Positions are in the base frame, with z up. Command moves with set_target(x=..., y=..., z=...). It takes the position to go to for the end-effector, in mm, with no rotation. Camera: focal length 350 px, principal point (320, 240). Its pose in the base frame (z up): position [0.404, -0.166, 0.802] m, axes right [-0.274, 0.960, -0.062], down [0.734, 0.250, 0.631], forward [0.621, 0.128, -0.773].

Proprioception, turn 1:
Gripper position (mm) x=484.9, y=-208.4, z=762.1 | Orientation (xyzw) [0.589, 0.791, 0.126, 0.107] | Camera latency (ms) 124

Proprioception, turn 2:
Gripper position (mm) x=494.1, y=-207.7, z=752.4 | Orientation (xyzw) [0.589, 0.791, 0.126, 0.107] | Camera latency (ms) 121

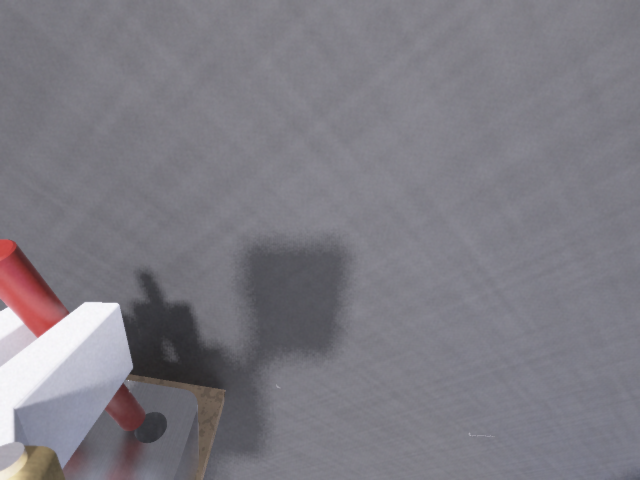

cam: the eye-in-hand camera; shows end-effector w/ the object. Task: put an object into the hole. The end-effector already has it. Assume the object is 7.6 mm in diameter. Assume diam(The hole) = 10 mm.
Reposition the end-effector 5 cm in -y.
set_target(x=494.1, y=-257.7, z=752.4)

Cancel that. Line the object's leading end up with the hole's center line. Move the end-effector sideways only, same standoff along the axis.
set_target(x=493.8, y=-202.6, z=752.2)

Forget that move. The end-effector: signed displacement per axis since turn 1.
x=9.2, y=0.7, z=-9.7
